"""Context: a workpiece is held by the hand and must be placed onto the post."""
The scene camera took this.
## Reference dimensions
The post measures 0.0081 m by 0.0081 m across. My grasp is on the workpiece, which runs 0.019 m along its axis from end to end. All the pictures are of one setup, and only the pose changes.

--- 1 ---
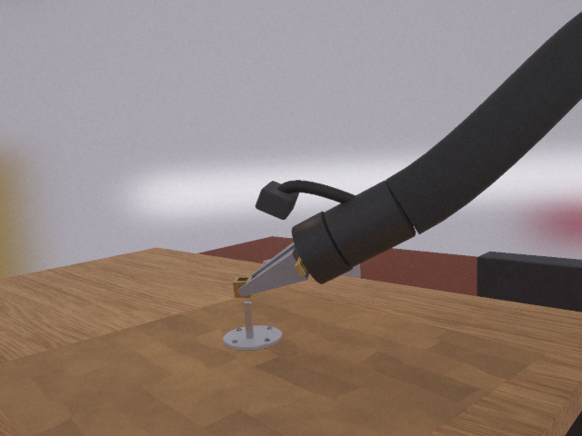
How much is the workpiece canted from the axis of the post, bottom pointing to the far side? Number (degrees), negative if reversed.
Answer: 6
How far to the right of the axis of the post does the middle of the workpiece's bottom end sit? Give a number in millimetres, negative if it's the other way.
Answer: -3.0
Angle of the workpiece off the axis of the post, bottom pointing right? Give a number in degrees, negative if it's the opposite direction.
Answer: 2
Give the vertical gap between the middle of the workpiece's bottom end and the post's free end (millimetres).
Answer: 8.0

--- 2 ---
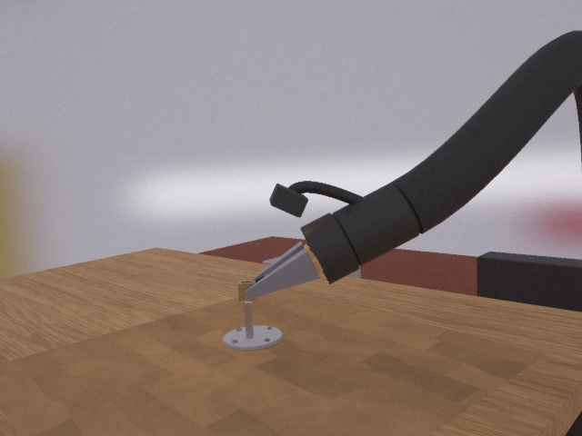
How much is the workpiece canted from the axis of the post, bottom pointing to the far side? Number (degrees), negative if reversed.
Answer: -6
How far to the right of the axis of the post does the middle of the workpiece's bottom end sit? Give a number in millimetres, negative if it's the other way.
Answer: 0.4
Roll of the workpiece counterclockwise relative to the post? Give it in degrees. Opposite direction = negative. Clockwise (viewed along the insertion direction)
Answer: 6
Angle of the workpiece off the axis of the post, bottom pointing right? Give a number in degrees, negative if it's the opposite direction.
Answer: -1
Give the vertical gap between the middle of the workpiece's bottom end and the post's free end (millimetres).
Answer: 7.8

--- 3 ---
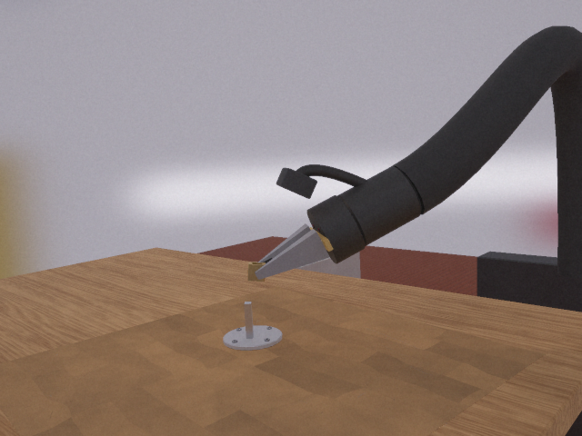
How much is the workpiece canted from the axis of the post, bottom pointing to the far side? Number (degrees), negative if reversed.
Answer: -4
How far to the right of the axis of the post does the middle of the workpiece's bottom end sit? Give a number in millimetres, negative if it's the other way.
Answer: 12.0
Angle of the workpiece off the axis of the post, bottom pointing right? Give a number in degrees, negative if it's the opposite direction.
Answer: -6
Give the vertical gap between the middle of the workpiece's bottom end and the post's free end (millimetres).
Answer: 24.9

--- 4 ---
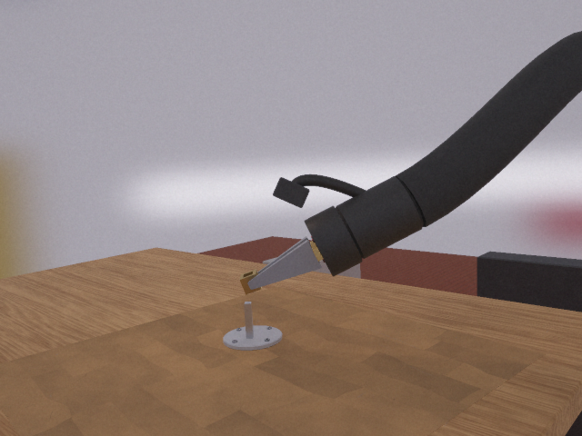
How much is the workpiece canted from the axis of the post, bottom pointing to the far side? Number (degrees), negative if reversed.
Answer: 3
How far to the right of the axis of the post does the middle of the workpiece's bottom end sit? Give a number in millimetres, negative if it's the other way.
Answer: 8.6
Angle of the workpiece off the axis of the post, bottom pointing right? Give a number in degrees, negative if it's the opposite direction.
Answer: 17
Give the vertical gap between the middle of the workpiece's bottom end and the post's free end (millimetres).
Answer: 15.4
